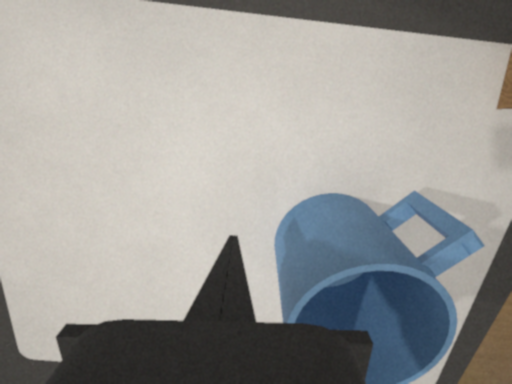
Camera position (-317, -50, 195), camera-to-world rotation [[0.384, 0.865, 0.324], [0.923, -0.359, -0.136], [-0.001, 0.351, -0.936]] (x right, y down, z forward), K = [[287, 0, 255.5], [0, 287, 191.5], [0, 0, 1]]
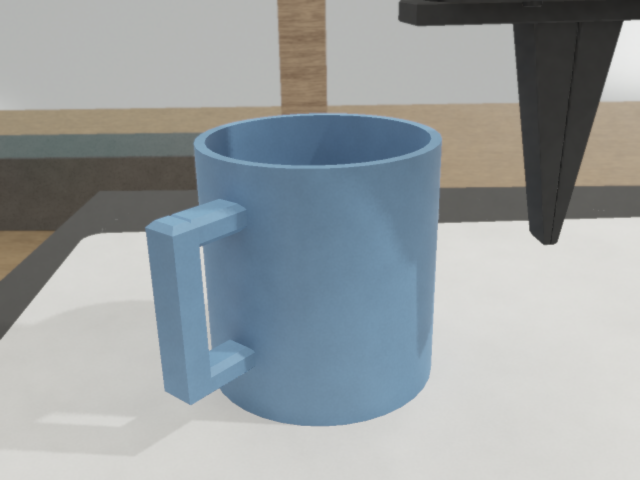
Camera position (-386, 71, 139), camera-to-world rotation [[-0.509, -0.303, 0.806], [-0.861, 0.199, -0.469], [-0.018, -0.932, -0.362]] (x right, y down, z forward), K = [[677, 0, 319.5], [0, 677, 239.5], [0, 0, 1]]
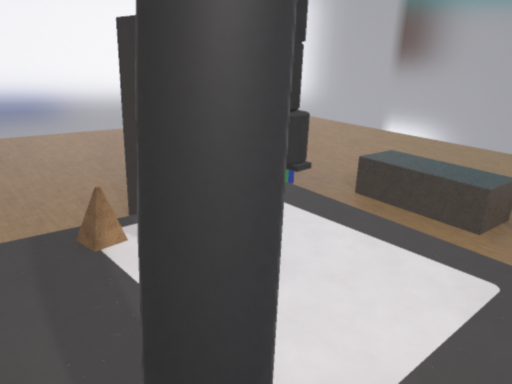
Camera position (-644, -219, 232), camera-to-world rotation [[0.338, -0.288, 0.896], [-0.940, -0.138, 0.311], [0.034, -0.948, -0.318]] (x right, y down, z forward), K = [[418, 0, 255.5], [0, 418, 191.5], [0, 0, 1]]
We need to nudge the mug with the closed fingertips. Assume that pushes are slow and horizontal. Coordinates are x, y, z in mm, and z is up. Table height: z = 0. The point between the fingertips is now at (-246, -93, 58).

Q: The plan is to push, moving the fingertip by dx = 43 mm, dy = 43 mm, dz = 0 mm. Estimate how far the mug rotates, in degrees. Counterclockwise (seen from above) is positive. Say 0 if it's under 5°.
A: 0

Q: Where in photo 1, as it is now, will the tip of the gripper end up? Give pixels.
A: (333, 279)

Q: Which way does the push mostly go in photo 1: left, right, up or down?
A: right

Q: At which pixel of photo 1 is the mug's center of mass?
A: (348, 267)

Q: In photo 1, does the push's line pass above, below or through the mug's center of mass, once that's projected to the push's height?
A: Through it

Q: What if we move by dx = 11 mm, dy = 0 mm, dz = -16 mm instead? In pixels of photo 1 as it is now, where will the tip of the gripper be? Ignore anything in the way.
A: (242, 244)

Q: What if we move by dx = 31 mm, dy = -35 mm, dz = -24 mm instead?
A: (207, 279)

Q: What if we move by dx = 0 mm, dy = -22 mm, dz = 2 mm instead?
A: (196, 259)

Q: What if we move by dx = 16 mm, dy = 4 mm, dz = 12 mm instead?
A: (250, 277)

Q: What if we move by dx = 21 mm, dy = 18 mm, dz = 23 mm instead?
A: (281, 290)

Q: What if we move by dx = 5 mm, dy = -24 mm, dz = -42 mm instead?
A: (209, 229)

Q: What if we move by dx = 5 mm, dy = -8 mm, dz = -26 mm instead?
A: (229, 233)
